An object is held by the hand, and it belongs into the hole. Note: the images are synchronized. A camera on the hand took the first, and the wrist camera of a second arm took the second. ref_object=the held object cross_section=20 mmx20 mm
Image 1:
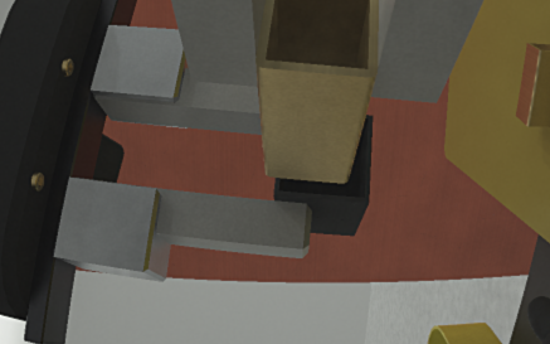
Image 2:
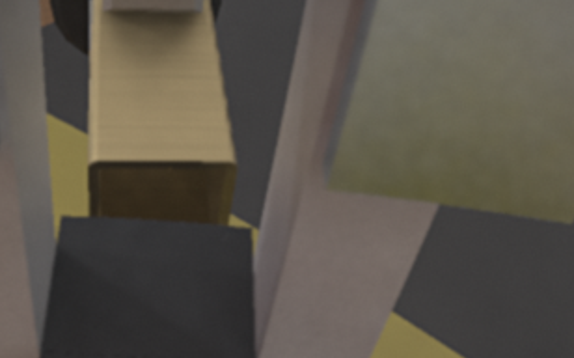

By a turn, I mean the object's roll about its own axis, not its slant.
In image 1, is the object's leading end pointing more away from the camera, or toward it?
away
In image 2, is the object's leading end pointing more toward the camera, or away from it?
toward
